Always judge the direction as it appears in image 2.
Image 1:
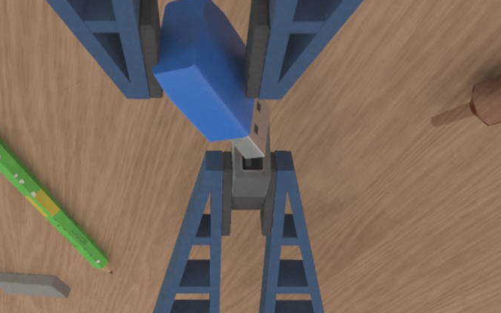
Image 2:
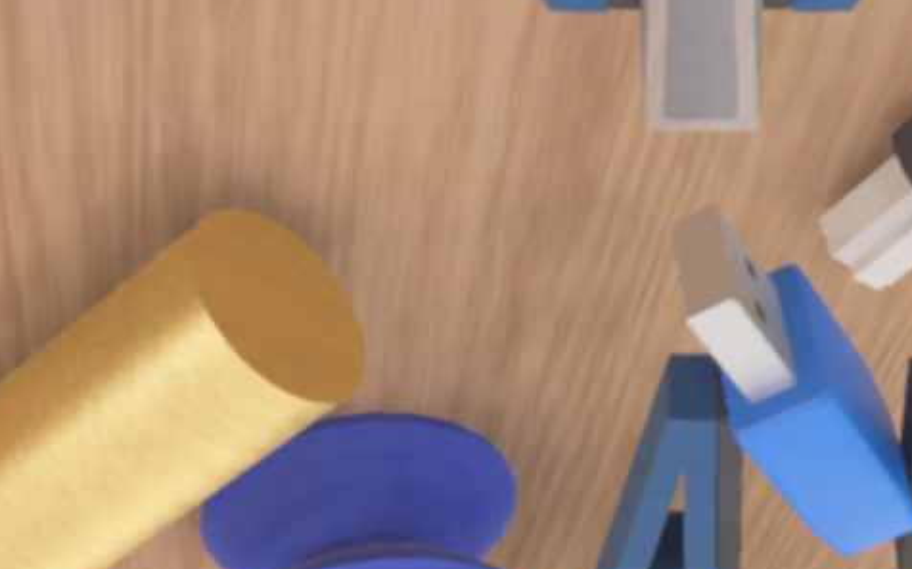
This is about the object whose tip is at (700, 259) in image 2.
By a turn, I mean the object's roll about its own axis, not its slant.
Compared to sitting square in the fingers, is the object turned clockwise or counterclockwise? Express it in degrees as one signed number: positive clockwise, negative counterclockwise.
-8
